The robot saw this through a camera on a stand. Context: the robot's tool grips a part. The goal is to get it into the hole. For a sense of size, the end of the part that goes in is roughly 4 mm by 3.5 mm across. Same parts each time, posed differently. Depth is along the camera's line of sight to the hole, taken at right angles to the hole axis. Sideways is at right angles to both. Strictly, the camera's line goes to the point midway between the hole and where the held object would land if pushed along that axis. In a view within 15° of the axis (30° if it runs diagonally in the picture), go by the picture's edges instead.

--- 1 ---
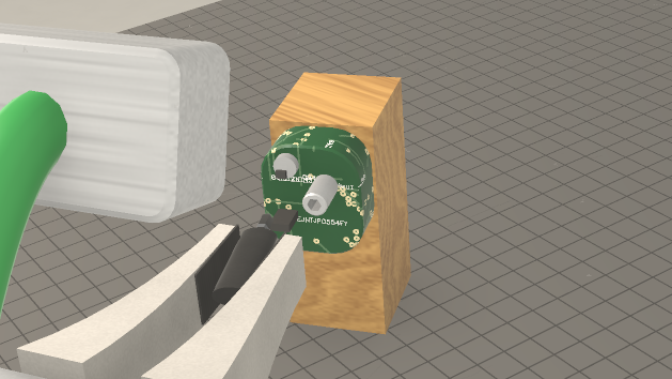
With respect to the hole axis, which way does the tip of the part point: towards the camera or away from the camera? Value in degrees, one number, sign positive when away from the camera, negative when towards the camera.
3.7
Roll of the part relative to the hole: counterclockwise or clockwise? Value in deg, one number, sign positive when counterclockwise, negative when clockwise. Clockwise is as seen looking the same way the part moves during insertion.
1.2
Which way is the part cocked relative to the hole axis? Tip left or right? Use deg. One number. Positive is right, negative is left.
-4.8
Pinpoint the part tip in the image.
[268, 216]
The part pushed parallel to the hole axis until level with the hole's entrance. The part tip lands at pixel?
[288, 185]
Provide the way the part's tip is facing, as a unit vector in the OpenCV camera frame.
[0.24, -0.46, 0.85]
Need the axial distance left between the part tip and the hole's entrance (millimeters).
18.1 mm

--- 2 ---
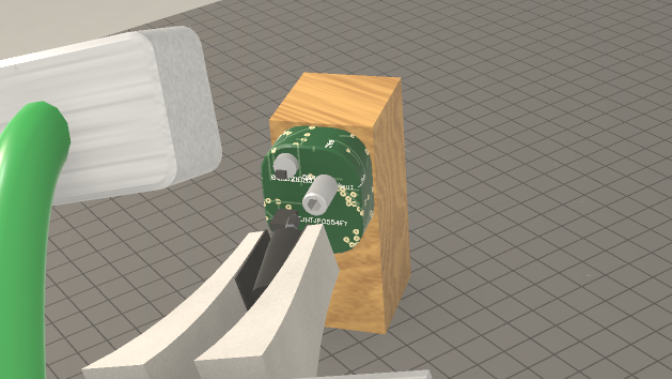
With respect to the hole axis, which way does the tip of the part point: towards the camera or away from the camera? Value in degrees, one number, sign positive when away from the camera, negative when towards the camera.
4.5
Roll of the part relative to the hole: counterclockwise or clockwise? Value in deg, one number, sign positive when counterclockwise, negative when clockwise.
0.8
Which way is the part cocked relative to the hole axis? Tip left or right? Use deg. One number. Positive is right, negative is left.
-7.8
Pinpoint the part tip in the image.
[295, 216]
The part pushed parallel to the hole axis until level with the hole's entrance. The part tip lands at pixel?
[295, 216]
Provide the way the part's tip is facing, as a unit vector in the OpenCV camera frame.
[0.19, -0.47, 0.86]
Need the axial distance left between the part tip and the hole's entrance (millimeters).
0.3 mm

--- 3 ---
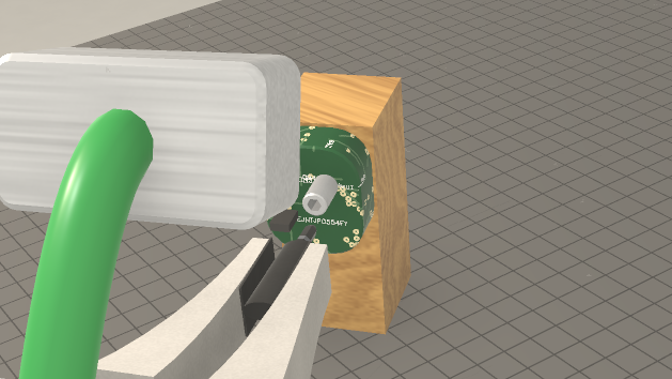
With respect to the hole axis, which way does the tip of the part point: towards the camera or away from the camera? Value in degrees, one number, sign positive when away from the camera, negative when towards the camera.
-3.4
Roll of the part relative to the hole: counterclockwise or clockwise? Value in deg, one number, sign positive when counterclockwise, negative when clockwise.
13.0
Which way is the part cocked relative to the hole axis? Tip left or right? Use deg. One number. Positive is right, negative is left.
1.1
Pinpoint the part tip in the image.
[312, 227]
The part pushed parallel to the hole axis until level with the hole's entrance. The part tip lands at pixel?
[322, 211]
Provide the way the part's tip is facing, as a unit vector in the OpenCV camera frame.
[0.38, -0.50, 0.78]
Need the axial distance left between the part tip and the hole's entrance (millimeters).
9.2 mm

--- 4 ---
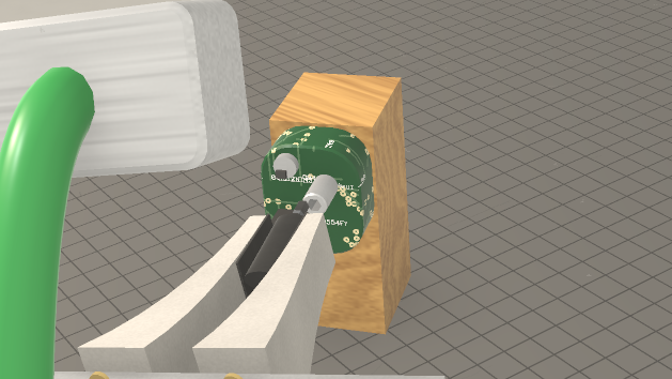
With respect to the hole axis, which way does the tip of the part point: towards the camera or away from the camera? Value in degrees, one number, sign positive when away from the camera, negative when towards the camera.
1.4
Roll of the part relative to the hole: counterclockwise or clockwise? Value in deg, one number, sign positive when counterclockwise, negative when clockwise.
0.5
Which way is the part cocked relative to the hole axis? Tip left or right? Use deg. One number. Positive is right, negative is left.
-2.0
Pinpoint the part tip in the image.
[304, 203]
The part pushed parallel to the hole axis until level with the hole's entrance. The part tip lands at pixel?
[312, 190]
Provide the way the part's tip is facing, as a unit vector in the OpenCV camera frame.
[0.30, -0.47, 0.83]
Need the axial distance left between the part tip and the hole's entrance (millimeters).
7.4 mm

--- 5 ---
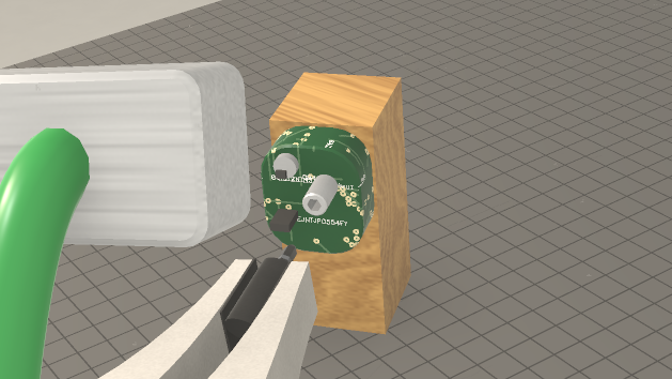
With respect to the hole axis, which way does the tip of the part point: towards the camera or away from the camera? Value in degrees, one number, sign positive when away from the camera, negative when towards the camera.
1.2
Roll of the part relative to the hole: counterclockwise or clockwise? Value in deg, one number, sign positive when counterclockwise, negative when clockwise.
-18.1
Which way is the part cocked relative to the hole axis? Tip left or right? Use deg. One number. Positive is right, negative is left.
-0.1
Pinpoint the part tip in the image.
[292, 247]
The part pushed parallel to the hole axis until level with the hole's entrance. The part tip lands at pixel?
[317, 204]
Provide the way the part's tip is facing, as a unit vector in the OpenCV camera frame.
[0.33, -0.45, 0.83]
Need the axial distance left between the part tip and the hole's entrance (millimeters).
24.0 mm
